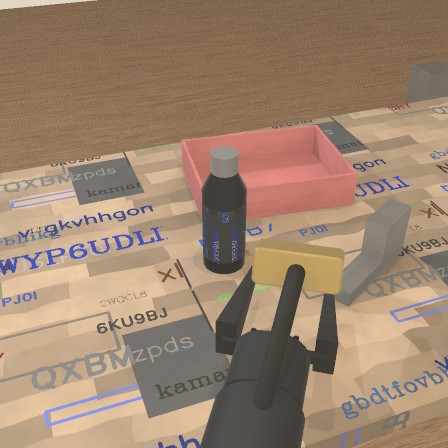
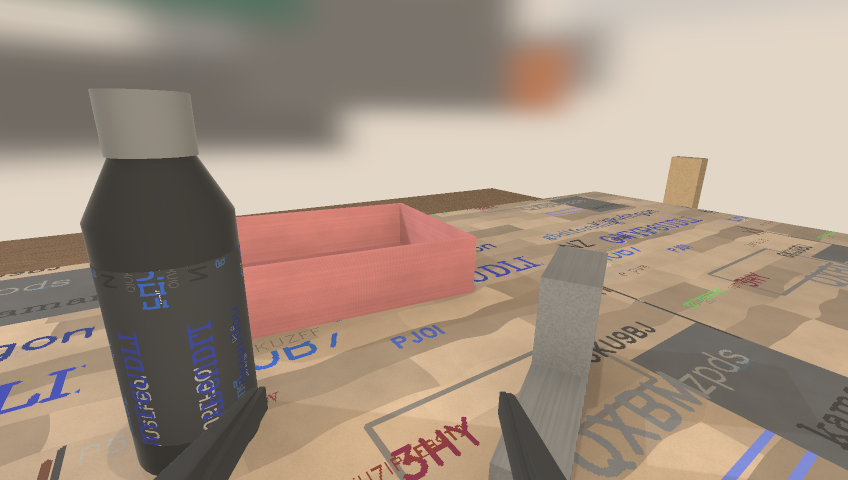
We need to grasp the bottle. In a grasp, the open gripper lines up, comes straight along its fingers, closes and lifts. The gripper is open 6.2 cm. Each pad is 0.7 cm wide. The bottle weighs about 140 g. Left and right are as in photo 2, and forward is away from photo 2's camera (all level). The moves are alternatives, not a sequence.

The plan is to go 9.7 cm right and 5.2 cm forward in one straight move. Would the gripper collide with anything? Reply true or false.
false

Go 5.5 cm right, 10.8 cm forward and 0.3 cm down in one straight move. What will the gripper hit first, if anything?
The stepped solid steel block

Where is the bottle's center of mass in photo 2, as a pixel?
[180, 306]

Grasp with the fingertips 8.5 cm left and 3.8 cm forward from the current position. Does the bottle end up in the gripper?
No.

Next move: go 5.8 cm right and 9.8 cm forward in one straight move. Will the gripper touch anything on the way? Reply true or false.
true

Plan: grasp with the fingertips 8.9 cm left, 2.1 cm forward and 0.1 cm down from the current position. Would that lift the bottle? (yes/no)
no

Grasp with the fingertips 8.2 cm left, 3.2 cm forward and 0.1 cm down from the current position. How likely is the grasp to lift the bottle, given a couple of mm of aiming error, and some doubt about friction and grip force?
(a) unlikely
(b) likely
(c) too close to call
a

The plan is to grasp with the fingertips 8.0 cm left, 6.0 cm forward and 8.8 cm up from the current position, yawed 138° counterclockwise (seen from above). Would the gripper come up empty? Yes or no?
Yes

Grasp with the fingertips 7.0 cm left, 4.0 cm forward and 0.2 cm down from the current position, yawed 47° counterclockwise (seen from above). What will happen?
A finger catches its edge, and pushes it aside.
